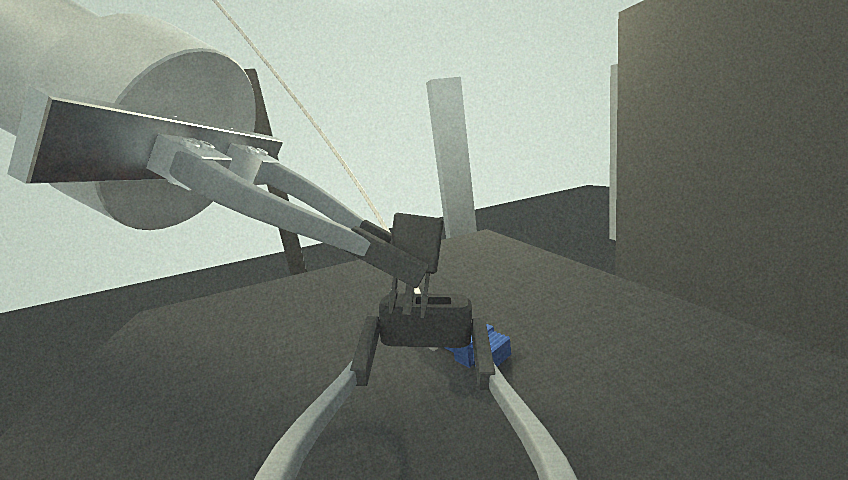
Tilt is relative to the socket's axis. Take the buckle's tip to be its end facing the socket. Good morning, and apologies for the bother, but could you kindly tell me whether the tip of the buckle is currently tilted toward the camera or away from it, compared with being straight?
Toward
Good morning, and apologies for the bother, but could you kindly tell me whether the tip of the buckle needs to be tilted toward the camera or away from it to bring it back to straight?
Away
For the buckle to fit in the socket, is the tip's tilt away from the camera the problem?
No
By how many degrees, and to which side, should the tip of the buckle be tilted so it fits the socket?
8° to the right
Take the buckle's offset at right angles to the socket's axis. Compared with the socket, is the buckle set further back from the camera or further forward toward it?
Further forward
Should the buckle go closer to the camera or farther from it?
Farther
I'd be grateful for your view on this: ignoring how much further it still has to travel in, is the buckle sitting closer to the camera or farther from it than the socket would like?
closer
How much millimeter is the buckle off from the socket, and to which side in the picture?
12 mm to the left
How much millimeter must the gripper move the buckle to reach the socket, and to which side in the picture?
12 mm to the right
